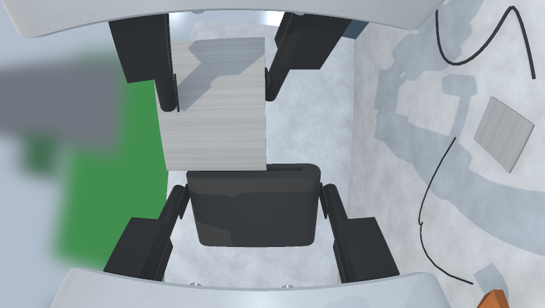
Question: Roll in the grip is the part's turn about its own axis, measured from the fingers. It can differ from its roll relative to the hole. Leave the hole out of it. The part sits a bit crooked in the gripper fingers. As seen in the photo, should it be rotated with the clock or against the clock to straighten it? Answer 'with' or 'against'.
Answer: against

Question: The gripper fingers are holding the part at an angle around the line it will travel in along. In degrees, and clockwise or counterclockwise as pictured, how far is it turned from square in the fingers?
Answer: 19.7 degrees, clockwise

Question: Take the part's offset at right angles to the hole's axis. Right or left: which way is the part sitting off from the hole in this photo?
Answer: left

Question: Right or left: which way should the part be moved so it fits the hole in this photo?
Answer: right
